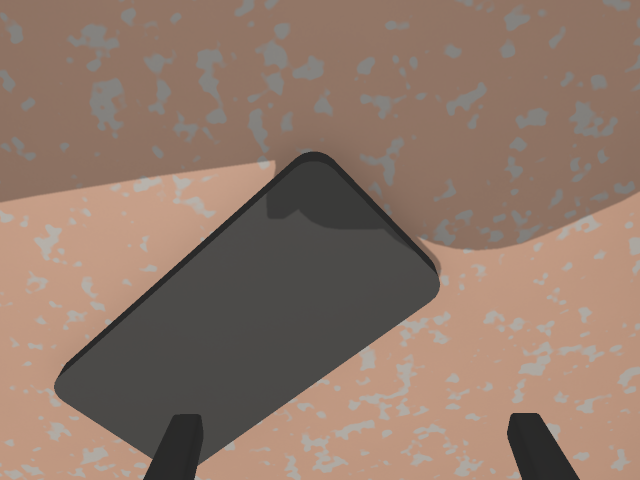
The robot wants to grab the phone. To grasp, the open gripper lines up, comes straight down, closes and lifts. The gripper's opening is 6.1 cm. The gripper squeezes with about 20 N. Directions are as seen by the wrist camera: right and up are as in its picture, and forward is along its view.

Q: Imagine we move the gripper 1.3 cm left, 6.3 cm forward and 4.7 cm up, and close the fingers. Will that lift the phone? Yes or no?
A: No

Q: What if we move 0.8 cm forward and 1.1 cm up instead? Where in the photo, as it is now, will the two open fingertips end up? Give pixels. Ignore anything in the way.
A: [209, 364] and [496, 362]
